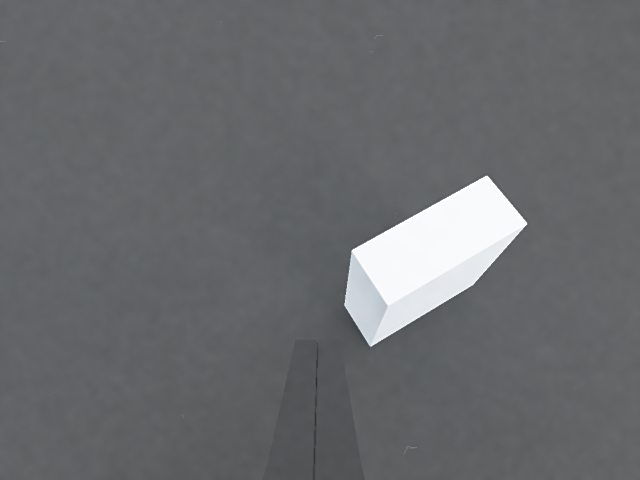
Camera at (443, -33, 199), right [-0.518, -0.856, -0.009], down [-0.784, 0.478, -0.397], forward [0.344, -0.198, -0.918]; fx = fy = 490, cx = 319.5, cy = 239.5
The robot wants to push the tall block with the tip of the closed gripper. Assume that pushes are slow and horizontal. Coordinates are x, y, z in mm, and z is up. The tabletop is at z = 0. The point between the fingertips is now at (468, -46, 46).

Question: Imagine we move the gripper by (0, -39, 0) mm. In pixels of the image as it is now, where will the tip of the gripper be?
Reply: (420, 291)

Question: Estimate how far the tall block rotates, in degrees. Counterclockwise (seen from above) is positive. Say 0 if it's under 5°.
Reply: 17
